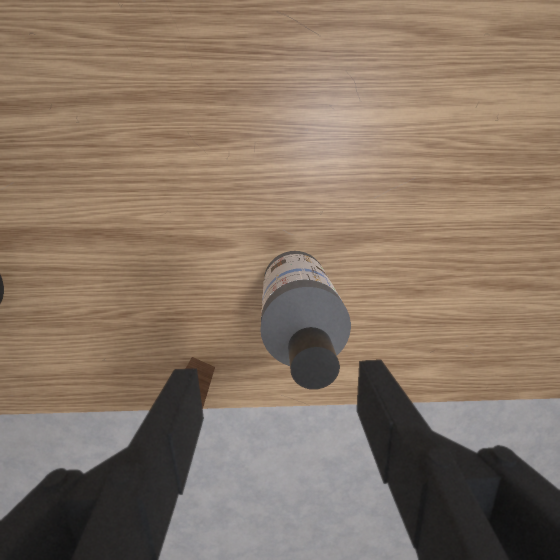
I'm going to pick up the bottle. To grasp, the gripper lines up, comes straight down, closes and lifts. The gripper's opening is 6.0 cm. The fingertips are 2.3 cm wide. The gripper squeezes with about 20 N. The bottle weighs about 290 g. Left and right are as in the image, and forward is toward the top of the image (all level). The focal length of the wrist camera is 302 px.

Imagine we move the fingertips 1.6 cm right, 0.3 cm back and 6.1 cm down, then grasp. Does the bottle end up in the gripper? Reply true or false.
false

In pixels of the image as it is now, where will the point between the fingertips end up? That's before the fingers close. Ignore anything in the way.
(304, 325)
